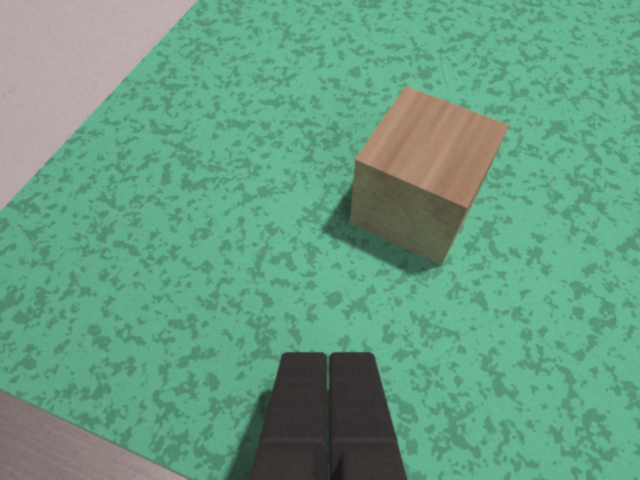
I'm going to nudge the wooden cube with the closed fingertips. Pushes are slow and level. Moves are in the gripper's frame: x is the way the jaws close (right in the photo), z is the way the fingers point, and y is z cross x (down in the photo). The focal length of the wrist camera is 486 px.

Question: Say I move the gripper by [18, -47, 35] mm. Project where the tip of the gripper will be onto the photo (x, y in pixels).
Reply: [395, 179]

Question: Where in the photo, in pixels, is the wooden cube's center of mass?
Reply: [423, 177]

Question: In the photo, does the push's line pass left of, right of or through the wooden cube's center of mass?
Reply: Left of it

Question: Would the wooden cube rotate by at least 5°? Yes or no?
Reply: Yes
